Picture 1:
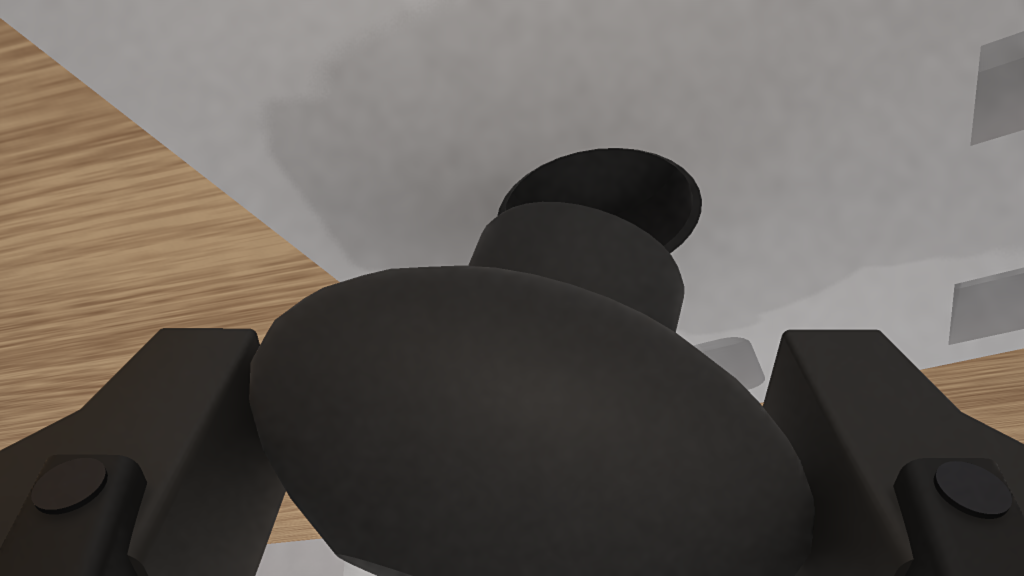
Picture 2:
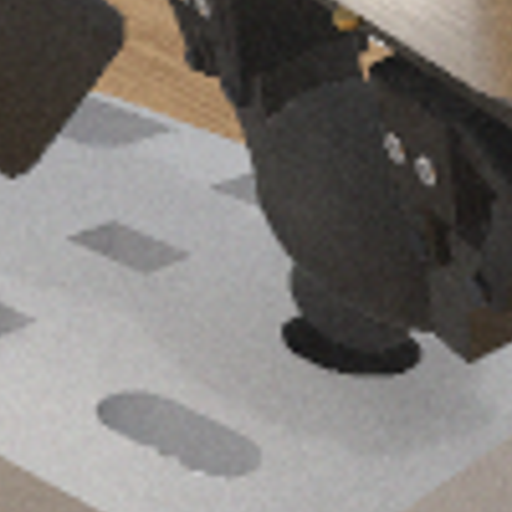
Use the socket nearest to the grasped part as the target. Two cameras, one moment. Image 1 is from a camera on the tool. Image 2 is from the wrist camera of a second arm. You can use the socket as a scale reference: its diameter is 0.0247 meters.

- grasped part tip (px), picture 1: (581, 265)
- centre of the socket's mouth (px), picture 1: (598, 221)
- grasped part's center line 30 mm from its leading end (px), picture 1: (499, 518)
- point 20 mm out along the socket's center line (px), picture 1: (616, 357)
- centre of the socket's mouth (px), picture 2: (351, 342)
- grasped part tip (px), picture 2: (349, 303)
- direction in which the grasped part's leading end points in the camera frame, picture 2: [-0.31, 0.63, 0.71]
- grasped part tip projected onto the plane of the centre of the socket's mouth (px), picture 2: (339, 354)
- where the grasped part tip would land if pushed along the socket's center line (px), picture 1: (573, 198)
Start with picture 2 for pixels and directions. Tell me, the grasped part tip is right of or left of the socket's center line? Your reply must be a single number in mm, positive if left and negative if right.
1.8
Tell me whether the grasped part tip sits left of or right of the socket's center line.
left
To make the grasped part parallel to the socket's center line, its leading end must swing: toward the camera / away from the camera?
toward
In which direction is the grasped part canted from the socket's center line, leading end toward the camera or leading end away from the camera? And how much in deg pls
away, 14.0 degrees
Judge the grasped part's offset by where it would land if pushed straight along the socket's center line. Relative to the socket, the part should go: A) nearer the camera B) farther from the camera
B
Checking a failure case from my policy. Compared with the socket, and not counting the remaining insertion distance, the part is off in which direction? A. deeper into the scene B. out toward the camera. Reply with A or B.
B
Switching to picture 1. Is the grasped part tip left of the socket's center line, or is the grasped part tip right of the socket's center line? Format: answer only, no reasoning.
left
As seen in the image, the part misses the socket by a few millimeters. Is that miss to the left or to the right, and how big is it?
To the left, 2.7 mm
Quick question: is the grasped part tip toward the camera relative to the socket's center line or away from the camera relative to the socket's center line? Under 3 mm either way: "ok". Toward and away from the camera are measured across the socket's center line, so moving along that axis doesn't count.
toward
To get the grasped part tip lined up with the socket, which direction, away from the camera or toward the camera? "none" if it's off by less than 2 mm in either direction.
away
